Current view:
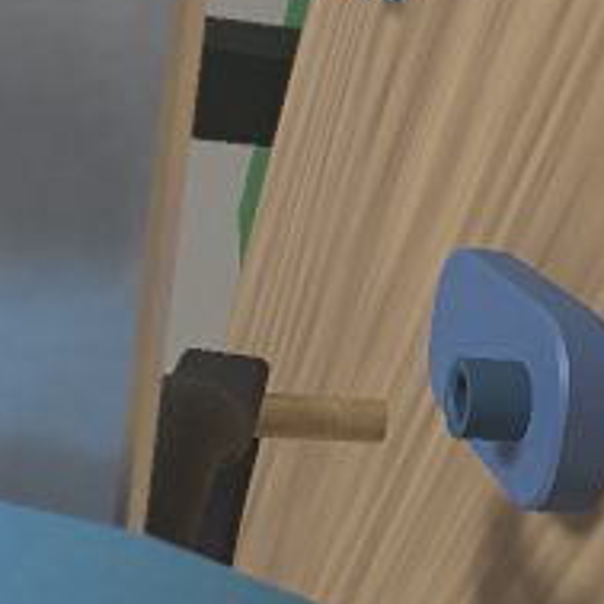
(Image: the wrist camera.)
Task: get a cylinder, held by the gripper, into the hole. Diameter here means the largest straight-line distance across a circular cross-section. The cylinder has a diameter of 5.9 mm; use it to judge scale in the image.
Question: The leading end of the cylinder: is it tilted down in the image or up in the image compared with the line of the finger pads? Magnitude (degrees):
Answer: 0°

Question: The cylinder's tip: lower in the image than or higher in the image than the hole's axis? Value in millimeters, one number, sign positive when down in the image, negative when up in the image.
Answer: 4

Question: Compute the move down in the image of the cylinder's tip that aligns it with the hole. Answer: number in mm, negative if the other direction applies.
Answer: -4

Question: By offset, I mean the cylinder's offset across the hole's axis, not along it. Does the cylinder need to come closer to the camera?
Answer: Yes.

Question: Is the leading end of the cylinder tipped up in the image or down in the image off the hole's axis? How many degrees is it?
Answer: 0°
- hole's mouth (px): (457, 397)
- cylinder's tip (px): (381, 421)
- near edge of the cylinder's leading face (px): (387, 421)
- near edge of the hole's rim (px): (465, 397)
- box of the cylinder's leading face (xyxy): [376, 399, 387, 443]
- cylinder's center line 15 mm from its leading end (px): (272, 415)
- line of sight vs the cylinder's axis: 75°
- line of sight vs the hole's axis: 71°
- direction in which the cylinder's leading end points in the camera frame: [0.96, 0.10, 0.25]
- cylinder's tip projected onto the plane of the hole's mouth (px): (430, 423)
